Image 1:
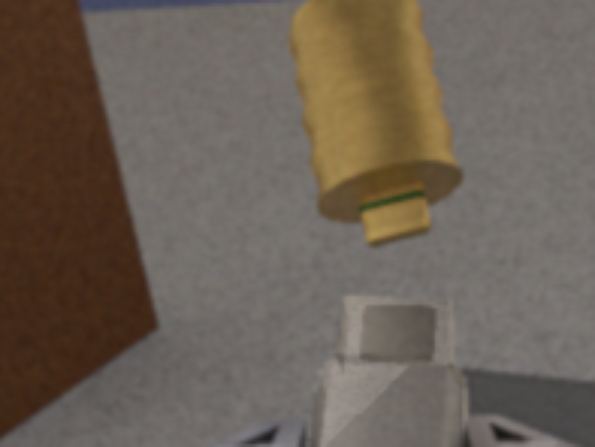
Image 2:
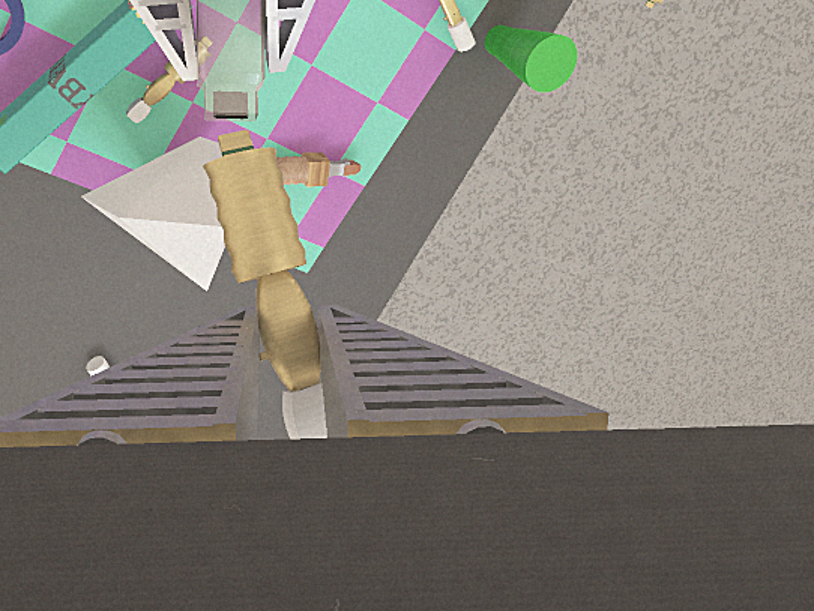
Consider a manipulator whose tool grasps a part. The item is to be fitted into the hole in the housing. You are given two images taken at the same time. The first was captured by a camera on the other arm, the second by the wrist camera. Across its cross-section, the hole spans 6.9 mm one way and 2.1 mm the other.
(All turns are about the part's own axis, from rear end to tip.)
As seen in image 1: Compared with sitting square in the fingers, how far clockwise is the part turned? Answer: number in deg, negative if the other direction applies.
-15

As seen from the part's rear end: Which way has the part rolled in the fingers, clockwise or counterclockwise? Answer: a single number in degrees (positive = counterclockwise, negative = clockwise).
-15

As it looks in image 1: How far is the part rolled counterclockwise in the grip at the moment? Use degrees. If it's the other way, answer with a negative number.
15
